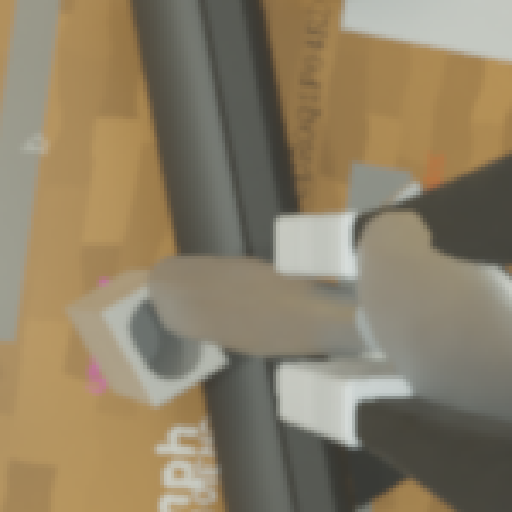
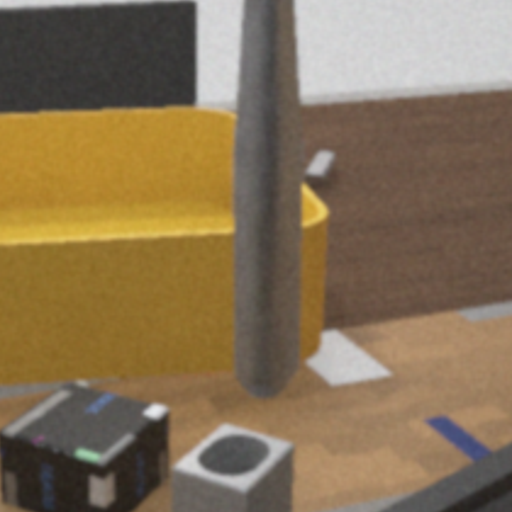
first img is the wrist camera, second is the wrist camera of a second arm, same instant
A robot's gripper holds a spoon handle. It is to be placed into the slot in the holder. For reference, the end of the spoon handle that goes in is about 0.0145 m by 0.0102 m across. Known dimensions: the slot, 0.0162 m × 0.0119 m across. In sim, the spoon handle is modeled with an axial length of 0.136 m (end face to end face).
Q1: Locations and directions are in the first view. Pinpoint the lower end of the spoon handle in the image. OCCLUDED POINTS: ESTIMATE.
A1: (175, 295)
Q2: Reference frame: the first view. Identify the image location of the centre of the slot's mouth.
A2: (166, 337)
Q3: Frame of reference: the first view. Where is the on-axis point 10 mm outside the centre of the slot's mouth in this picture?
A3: (180, 340)
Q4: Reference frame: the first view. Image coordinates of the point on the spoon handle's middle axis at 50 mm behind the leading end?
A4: (260, 308)
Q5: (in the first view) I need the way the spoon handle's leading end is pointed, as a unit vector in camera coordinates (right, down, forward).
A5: [-0.30, -0.01, 0.95]
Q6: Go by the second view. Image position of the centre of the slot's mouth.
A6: (234, 454)
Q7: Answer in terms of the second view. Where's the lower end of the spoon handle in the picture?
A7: (267, 388)
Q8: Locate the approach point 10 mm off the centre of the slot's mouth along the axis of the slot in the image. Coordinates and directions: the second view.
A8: (235, 408)
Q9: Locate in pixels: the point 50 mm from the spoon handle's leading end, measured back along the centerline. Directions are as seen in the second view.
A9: (268, 135)
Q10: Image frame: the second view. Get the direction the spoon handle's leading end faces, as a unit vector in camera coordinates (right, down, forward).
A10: [0.04, 0.94, 0.34]
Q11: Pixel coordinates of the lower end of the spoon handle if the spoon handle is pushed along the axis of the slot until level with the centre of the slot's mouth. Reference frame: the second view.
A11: (265, 442)
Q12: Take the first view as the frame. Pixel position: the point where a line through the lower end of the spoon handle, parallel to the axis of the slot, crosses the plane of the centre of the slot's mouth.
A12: (160, 294)
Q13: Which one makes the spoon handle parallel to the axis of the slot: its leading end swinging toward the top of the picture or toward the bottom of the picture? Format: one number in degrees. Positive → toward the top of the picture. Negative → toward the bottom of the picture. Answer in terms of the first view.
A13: -1.3
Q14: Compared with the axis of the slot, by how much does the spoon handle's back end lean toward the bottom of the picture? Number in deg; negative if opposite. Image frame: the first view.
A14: 1.3
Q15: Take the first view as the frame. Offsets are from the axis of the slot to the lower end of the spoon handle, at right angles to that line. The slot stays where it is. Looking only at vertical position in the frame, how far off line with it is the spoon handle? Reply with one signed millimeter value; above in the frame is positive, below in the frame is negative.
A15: +8 mm
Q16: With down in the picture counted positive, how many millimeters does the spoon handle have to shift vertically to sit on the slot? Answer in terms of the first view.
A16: 8 mm
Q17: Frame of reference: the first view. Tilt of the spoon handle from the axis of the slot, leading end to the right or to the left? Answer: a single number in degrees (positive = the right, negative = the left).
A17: 0.3
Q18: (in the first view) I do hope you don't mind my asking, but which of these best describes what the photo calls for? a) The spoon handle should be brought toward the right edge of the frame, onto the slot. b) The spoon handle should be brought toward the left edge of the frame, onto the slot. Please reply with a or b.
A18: a
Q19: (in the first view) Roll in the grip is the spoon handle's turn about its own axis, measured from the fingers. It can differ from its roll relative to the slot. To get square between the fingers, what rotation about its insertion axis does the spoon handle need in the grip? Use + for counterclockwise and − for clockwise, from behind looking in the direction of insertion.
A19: -26.2°
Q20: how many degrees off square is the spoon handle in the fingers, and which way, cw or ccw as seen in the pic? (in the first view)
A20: 26.2° ccw
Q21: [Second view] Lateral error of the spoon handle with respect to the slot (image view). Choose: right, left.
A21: Right
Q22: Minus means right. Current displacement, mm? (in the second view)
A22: -6 mm
